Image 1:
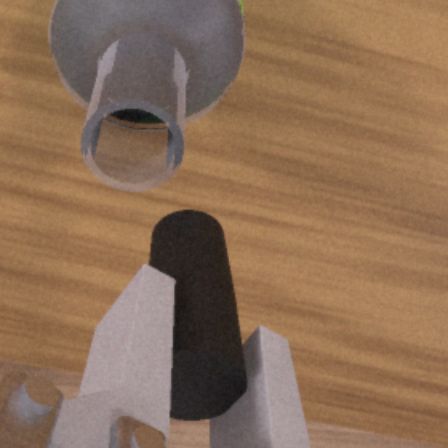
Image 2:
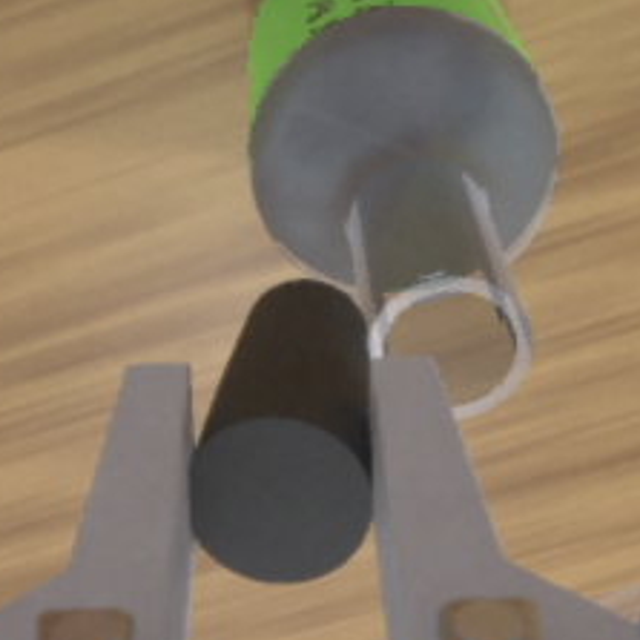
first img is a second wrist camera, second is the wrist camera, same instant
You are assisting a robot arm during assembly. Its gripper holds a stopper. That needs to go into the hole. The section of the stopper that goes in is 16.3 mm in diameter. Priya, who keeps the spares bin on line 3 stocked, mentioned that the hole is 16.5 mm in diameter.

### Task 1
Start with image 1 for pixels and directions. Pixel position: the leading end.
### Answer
(187, 238)

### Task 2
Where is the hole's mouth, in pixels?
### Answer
(132, 146)

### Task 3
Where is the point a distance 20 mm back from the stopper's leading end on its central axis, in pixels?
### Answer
(191, 313)

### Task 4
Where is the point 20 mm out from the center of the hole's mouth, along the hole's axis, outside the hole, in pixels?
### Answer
(125, 199)

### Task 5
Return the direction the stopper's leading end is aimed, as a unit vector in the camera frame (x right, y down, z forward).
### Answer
[-0.05, -0.56, 0.83]

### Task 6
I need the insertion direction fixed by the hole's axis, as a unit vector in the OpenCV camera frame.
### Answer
[-0.01, -0.44, 0.90]

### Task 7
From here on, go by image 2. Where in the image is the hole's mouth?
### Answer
(449, 350)

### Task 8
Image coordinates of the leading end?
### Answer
(306, 336)

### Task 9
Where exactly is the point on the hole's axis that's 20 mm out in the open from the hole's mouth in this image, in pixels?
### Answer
(472, 444)

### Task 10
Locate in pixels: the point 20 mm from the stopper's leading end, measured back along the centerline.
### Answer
(291, 419)

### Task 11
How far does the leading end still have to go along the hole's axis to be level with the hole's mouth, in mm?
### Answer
8 mm

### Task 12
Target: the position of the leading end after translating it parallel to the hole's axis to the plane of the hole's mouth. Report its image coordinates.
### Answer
(304, 302)

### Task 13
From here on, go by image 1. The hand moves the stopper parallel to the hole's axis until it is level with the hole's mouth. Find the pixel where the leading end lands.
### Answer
(188, 215)

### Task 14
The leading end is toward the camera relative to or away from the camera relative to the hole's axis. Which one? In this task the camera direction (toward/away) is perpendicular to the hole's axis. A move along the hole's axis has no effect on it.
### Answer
away

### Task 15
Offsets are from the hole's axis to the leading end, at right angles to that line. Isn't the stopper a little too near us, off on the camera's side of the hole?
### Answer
No

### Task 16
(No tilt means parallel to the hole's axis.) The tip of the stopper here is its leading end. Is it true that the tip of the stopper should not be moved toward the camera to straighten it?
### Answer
Yes
